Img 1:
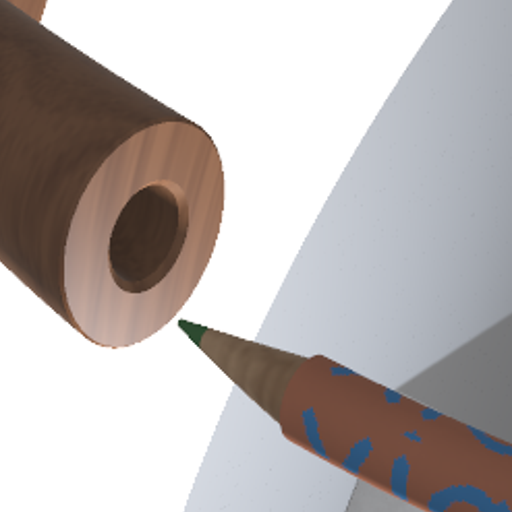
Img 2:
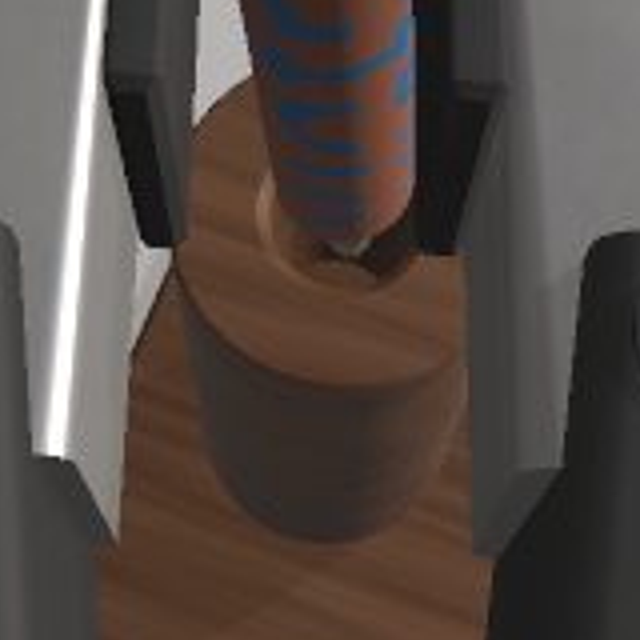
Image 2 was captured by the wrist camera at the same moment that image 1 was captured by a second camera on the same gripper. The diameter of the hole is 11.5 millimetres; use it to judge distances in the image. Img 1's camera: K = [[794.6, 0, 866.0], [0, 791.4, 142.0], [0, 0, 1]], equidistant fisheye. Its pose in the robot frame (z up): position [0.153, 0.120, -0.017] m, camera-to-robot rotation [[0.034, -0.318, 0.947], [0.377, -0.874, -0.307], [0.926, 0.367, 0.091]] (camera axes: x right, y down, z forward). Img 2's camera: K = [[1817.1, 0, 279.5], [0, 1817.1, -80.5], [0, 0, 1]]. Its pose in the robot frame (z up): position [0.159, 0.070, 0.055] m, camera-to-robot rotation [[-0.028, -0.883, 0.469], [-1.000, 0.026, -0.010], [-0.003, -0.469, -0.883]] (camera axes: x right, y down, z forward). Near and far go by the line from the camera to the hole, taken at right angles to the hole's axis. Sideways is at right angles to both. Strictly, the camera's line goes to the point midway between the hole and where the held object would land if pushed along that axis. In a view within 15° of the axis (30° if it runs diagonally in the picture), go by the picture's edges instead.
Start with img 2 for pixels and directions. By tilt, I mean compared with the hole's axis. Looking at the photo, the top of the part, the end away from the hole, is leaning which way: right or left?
left

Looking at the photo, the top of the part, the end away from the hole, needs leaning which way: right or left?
right

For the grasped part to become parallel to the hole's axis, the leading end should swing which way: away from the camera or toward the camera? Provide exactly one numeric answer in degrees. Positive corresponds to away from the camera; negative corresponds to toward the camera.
-1
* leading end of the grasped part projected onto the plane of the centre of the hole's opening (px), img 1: (103, 265)
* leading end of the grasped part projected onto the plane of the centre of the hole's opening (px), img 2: (345, 307)
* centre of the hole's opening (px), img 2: (343, 211)
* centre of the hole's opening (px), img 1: (150, 237)
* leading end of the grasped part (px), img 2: (350, 255)
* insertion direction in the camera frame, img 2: [0.00, 0.47, 0.88]

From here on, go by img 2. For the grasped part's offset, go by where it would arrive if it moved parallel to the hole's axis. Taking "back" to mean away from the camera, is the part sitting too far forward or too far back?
too far forward

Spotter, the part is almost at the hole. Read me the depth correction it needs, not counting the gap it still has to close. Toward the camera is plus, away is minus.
-7 mm
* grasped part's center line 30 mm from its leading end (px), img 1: (430, 460)
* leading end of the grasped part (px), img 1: (179, 322)
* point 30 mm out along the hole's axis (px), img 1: (355, 365)
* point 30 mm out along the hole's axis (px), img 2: (356, 53)
